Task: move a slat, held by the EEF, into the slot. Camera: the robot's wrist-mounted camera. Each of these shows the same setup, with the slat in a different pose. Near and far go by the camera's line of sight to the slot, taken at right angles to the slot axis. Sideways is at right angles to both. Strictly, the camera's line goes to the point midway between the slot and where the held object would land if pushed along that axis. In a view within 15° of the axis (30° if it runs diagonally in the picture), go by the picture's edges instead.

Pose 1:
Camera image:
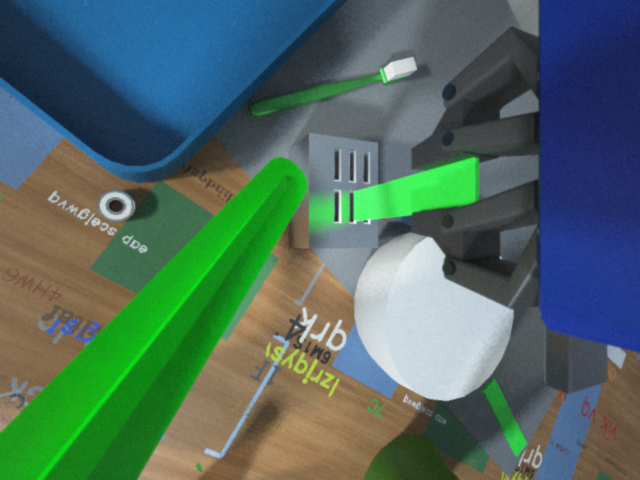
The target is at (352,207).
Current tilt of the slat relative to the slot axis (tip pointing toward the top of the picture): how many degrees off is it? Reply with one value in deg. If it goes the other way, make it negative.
0

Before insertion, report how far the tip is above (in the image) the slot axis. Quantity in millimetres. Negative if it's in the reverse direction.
0.0

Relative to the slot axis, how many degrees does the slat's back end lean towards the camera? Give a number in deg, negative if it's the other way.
0

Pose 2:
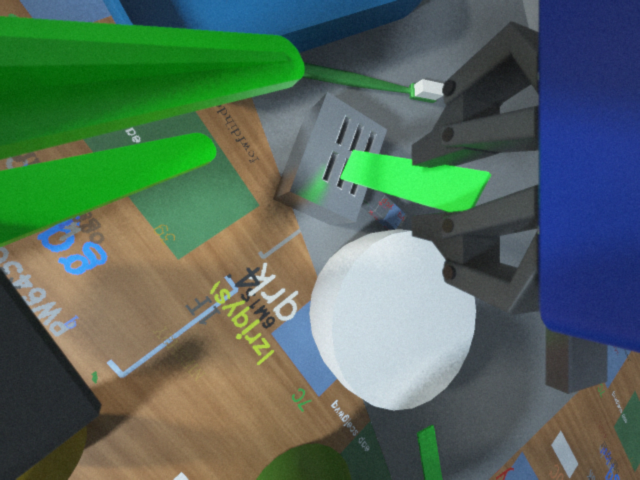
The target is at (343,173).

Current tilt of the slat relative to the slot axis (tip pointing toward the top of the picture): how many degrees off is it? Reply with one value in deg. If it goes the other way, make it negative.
20

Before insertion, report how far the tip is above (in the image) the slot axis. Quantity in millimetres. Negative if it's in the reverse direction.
3.6

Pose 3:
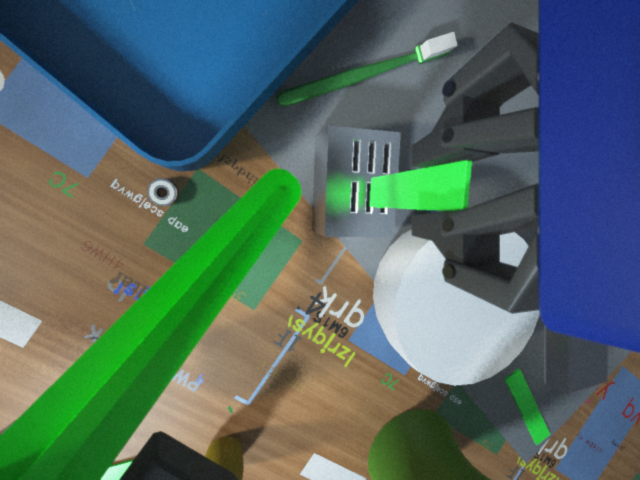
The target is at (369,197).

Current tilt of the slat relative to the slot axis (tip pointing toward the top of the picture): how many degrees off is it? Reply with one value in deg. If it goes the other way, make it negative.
0

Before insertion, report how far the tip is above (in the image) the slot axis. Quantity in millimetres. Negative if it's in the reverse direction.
2.9

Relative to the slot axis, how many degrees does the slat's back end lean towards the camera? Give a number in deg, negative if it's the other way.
0
